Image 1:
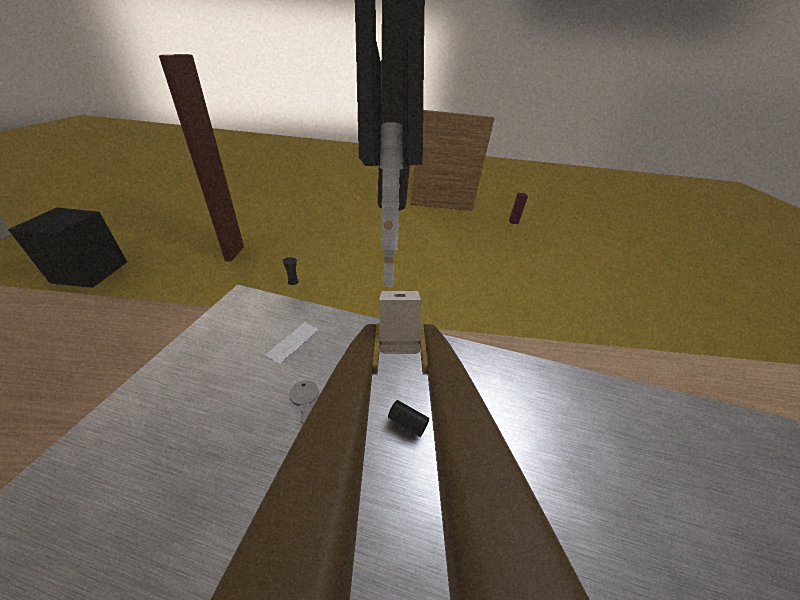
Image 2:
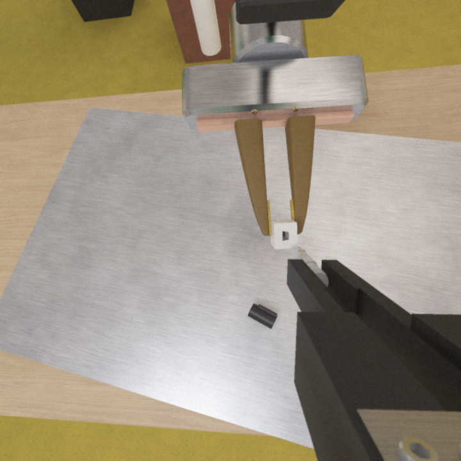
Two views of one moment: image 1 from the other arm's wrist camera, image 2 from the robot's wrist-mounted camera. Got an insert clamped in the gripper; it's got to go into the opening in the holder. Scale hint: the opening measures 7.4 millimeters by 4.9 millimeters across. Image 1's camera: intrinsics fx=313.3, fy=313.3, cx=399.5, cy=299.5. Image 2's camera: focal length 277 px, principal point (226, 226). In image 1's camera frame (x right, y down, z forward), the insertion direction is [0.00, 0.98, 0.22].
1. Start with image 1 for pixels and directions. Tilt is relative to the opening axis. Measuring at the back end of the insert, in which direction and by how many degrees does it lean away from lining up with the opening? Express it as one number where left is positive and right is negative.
-2°
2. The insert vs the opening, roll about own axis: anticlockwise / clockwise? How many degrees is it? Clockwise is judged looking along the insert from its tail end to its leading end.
Unclear from this view: probably between 12° clockwise and 16° anticlockwise. I'd look again from closer, or from another side.
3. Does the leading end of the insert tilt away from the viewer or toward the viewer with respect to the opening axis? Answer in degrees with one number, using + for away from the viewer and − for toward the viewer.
-1
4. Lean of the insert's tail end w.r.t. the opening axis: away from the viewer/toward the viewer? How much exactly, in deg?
away, 1°
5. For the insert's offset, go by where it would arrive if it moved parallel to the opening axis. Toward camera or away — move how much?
11 mm toward the camera.
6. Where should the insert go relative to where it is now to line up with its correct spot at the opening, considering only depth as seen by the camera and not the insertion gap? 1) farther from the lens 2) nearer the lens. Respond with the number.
2
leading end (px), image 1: (388, 285)
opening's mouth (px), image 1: (400, 295)
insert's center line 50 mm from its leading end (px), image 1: (391, 172)
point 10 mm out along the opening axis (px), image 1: (400, 272)
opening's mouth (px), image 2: (285, 235)
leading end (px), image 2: (293, 250)
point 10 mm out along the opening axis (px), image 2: (288, 238)
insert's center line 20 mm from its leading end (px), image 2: (299, 257)
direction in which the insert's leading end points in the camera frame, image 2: [0.06, -0.14, 0.99]
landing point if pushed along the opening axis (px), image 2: (293, 249)
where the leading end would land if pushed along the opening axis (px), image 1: (388, 290)
